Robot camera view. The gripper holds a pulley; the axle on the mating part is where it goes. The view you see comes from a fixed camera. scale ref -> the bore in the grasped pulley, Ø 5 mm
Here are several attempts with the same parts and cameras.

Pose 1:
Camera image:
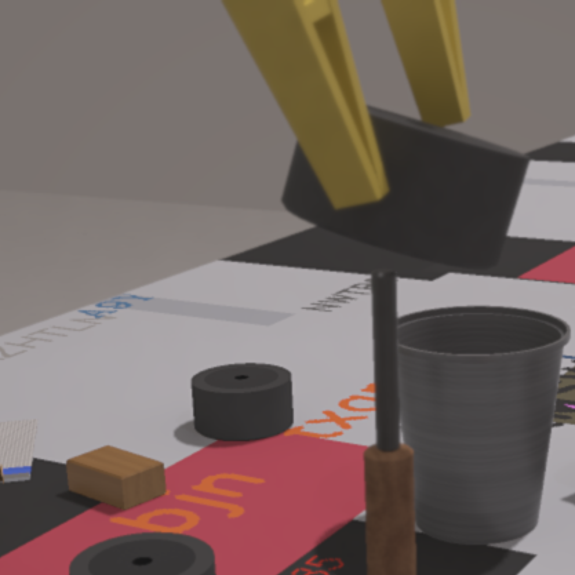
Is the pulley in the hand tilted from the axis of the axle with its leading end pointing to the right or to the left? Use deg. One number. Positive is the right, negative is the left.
-18
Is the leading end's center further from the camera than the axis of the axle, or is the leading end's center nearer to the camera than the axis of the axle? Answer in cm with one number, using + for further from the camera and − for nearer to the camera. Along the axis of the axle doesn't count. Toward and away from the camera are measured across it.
0.07
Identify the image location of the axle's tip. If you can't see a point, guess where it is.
[383, 270]
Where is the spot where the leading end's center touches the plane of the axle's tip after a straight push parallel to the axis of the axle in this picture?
[389, 269]

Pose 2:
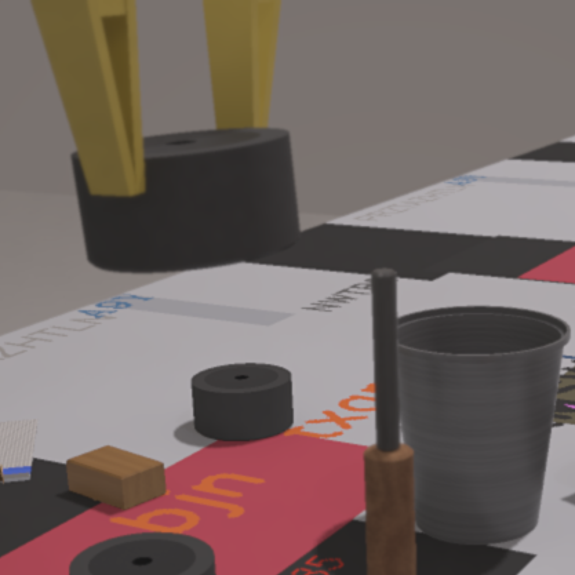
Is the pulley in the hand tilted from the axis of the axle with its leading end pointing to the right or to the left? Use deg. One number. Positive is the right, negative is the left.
4
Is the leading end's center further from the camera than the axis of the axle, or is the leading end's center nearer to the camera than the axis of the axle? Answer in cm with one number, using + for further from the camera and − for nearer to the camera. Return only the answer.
1.52
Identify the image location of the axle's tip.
[383, 270]
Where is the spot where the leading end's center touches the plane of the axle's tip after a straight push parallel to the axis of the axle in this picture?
[196, 258]

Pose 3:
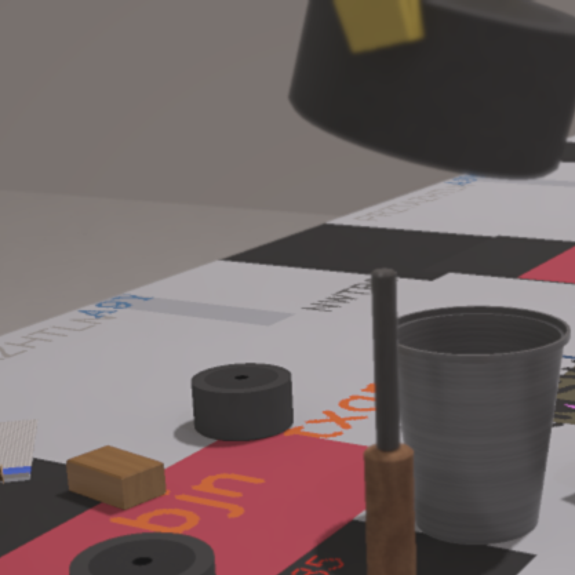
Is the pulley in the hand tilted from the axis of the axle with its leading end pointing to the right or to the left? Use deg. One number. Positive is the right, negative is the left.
-15
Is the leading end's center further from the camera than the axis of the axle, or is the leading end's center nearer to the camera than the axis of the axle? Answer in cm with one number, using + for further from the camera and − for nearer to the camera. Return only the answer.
-3.40
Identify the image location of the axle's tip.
[383, 270]
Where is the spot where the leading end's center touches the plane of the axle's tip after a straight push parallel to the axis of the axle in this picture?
[426, 327]
